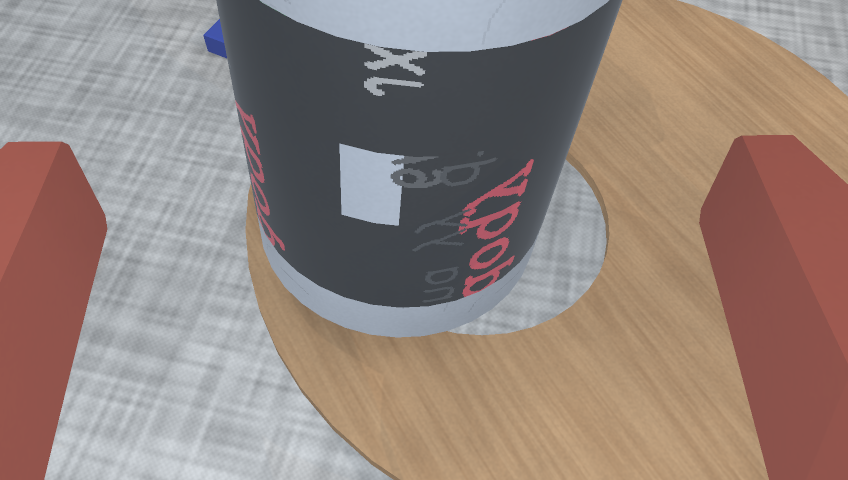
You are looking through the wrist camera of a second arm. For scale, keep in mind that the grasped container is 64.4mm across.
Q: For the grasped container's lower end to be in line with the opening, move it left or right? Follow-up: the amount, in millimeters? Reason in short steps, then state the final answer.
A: Bottom at [398, 218], opening at [475, 215]
Gap along the axis ≈ 8.2 mm
Pushed straight in, it lands at [398, 238]
Its miss has a component of 75.2 px left
Scale that way ≈ 4.02 px/mm
Offset = 75.2 / 4.02 = 18.7 mm
Final answer: 18.7 mm right
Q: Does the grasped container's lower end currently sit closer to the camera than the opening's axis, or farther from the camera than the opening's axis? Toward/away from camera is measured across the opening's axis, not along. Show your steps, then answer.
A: Bottom at [398, 218], opening at [475, 215]
Gap along the axis ≈ 8.2 mm
Pushed straight in, it lands at [398, 238]
Its miss has a component of 25.9 px closer to the camera
Scale that way ≈ 3.28 px/mm
Offset = 25.9 / 3.28 = 7.9 mm
Final answer: Closer
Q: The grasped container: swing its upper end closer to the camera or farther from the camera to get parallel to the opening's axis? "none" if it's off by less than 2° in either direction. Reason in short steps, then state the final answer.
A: If it were straight, the grasped container would be seen about 36° from end-on
It's seen about 36° from end-on
Its upper end leans 36 - 36 = 0°
Final answer: none
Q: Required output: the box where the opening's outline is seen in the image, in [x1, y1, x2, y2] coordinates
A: [342, 118, 609, 333]
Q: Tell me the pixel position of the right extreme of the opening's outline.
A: [608, 221]
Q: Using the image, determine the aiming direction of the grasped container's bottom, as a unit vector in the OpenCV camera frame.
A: [-0.07, 0.56, 0.83]
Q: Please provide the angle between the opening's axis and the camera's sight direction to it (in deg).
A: 36
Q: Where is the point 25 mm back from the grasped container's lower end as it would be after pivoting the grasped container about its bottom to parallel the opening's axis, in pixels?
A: [396, 148]
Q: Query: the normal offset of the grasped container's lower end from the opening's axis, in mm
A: 20.3
